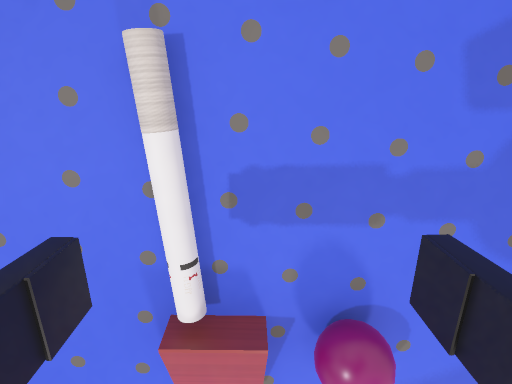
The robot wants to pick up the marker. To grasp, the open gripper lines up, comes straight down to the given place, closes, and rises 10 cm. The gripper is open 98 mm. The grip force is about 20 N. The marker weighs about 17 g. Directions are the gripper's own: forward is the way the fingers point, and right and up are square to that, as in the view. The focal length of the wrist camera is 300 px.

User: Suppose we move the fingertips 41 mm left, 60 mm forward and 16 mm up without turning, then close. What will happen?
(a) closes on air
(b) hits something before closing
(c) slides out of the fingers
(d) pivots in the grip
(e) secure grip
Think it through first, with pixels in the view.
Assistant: Open fingertips: (59, 170) and (269, 169)
Their height above the table: 9 mm
Way in: clear.
The fingers overlap it by 7 mm from their tips.
Width at the pads: 16 mm
Once gripped, the pads press on it about 5° from head-on.
Weight: about 17 g
Center of mass: (171, 192), 12 mm horizontally from the middle of where it's gripped
The pads can hold that.
Answer: e

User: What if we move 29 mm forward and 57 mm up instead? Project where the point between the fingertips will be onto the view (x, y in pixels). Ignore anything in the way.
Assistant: (250, 72)
